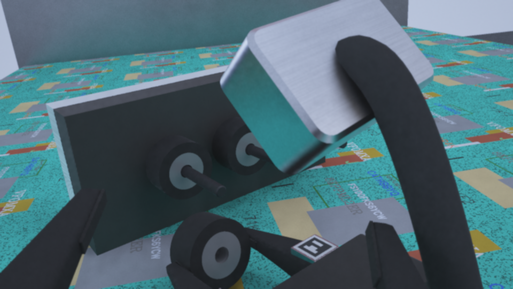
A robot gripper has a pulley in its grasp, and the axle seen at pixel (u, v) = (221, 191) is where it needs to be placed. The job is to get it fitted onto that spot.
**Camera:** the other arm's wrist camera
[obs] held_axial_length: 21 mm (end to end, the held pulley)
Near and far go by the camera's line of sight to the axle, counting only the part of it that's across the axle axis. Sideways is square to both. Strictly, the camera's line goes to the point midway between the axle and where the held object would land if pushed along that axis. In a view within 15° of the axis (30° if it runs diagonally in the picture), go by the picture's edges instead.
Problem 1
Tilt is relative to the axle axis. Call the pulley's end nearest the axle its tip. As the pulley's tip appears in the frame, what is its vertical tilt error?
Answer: Tip tilted down
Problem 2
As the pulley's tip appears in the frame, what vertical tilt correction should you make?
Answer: Tip tilted up
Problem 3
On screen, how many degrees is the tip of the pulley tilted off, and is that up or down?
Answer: 10°, down
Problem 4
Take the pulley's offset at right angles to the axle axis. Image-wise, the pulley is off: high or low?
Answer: Low
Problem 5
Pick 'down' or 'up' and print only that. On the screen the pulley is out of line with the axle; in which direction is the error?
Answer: down
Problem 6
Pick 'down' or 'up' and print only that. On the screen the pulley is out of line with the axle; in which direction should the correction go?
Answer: up
